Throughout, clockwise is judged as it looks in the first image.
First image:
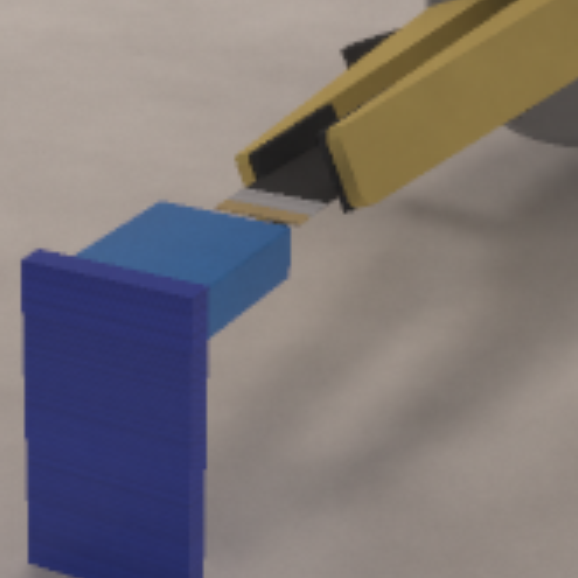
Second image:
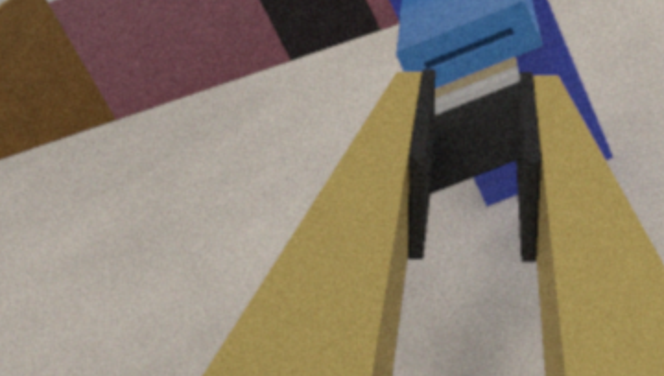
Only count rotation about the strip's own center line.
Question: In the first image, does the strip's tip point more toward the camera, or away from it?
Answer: toward
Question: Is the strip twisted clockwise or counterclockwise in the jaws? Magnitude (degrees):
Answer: clockwise, 24°
